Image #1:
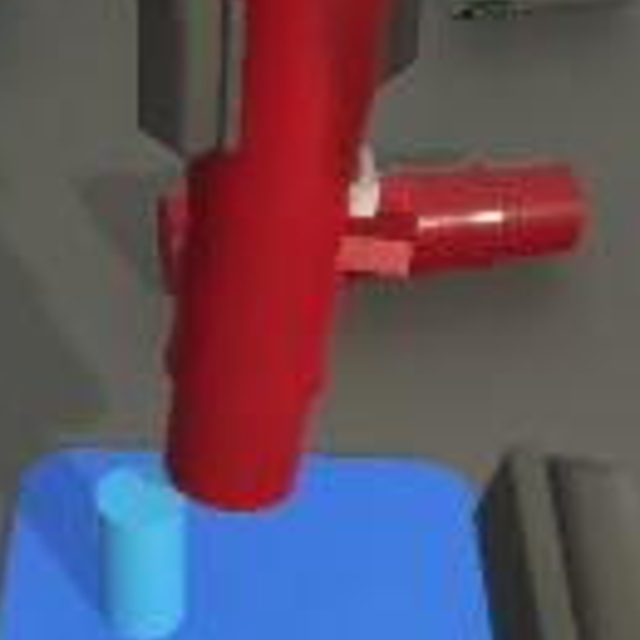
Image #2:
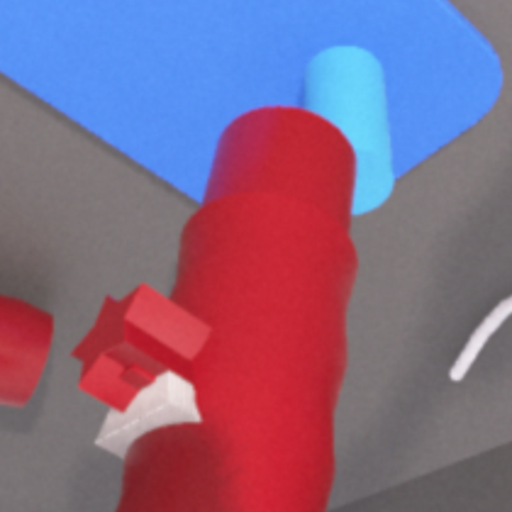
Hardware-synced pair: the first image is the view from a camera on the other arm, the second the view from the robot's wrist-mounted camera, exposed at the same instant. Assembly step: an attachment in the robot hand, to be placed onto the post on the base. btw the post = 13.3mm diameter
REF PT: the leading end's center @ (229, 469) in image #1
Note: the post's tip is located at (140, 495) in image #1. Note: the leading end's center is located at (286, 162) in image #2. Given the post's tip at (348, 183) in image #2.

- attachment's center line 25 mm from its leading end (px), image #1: (250, 324)
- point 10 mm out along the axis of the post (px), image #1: (139, 443)
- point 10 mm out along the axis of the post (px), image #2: (351, 232)
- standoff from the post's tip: 6 mm
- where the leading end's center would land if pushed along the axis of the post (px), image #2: (286, 134)
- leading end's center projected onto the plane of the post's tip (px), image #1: (228, 499)
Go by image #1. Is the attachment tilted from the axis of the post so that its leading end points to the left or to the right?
left
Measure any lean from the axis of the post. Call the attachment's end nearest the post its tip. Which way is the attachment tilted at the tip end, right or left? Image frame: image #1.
Left
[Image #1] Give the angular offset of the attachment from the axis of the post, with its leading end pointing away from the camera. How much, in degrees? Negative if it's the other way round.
-5
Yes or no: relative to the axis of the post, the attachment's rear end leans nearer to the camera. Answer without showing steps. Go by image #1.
no
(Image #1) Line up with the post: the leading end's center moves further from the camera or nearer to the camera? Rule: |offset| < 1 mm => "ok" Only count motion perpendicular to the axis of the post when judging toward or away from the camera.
ok
